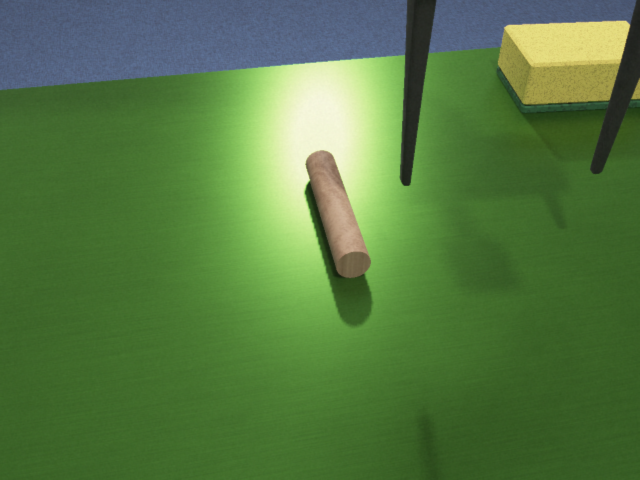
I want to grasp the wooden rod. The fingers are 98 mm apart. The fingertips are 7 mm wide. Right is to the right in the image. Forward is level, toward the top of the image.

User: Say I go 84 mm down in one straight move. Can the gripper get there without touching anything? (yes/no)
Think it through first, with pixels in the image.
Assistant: Path of the gripper's tip: [501, 177] to [476, 292]
Height above the table: 53 mm to -31 mm
After 54 mm, a finger hits the table at [392, 258].
Answer: no
